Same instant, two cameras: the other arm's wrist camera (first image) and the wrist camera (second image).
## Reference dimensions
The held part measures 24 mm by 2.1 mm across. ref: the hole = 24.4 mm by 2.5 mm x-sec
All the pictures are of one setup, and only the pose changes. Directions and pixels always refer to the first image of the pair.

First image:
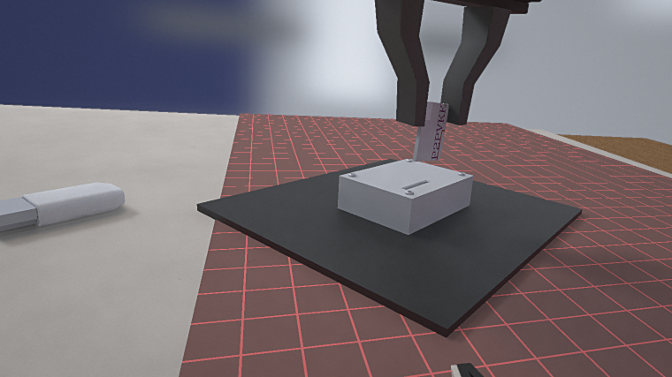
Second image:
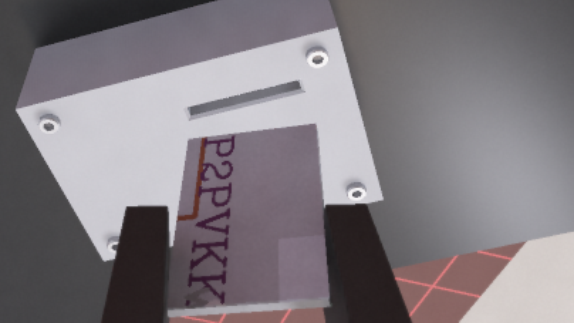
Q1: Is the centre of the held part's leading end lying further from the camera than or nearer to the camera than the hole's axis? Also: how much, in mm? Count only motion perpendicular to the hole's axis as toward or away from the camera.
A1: 5.0 mm nearer

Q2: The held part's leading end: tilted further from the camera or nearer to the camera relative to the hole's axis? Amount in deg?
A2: 5 degrees nearer

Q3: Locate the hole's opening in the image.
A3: [416, 184]

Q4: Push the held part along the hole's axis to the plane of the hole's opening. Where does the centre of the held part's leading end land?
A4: [423, 187]

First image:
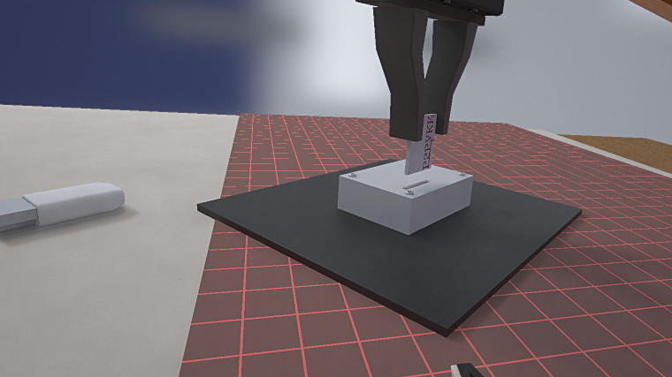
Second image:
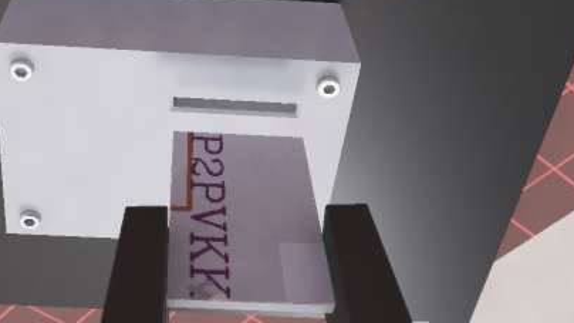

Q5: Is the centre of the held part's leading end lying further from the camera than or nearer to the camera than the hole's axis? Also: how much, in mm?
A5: 0.0 mm

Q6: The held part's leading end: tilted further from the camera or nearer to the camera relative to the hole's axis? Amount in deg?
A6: 0 degrees

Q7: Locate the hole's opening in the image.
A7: [416, 184]

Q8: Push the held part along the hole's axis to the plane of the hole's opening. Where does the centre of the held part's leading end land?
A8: [416, 184]

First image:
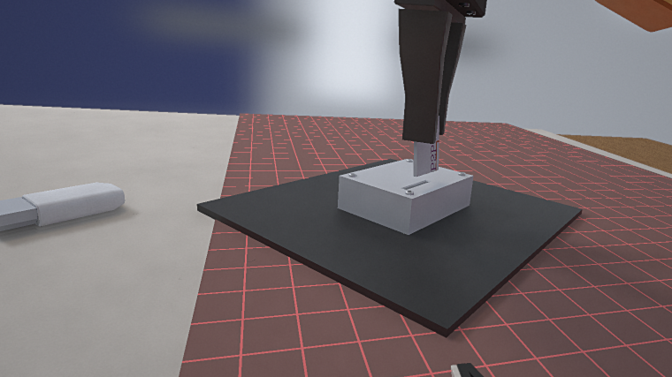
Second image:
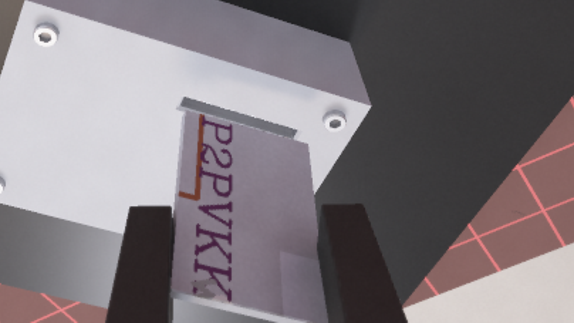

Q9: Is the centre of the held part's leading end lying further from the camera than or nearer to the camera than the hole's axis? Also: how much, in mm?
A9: 1.4 mm nearer

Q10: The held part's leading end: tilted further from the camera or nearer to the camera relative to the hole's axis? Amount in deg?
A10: 4 degrees nearer

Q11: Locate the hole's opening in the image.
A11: [416, 184]

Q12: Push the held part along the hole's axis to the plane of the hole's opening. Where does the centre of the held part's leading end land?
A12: [425, 186]

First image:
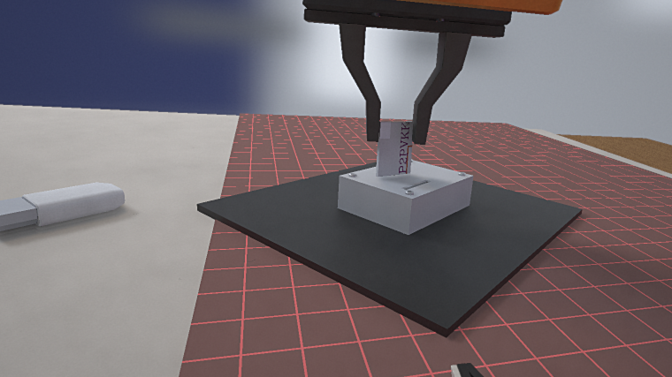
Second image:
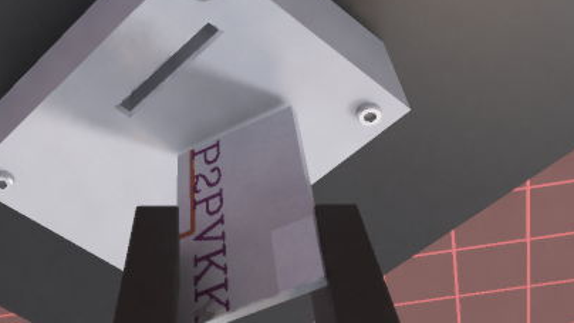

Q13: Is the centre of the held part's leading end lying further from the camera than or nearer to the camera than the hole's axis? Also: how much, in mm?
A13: 11.9 mm further

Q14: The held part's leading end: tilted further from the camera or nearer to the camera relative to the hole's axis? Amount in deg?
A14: 3 degrees nearer

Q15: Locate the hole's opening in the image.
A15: [416, 184]

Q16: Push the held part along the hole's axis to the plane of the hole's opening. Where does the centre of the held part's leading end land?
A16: [393, 176]

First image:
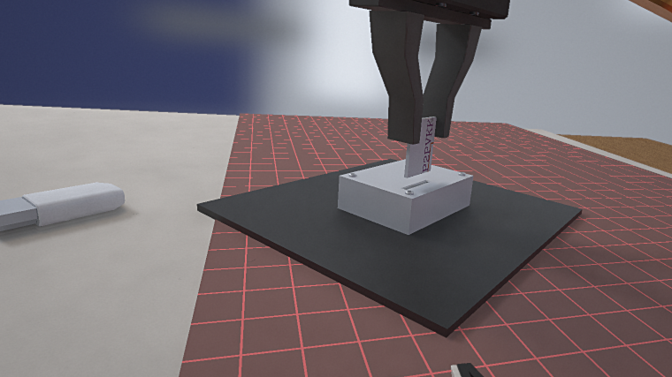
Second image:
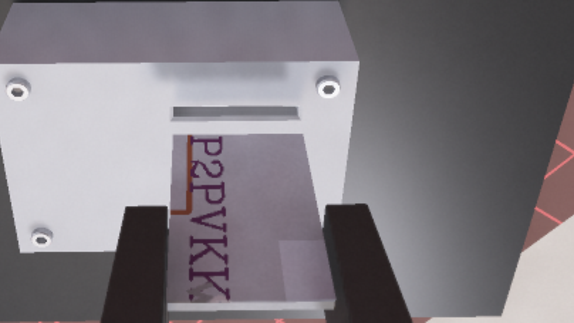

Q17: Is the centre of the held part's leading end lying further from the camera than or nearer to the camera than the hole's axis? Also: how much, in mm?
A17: 0.0 mm

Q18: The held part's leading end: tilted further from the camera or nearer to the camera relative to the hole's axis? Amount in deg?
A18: 0 degrees

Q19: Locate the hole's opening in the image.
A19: [416, 184]

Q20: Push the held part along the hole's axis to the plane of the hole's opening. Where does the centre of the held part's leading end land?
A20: [416, 184]

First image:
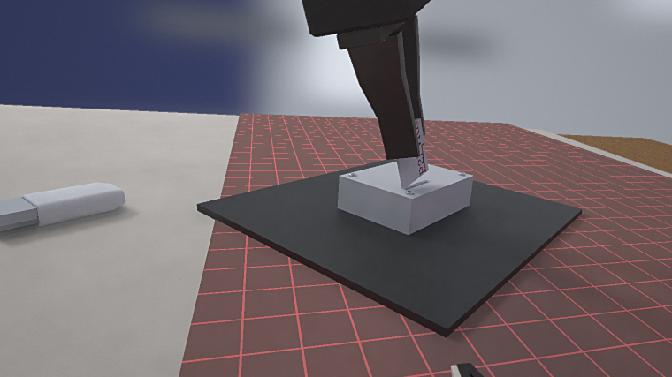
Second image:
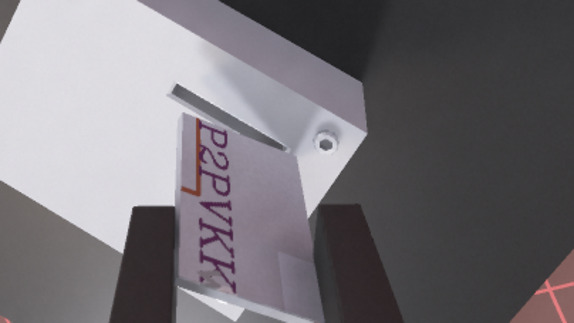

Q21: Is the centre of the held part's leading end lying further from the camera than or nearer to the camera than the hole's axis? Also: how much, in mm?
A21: 2.4 mm nearer

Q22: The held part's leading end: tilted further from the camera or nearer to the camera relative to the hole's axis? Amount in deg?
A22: 10 degrees further

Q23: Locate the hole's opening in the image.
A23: [416, 184]

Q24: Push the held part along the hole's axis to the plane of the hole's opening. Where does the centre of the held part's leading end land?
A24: [415, 185]
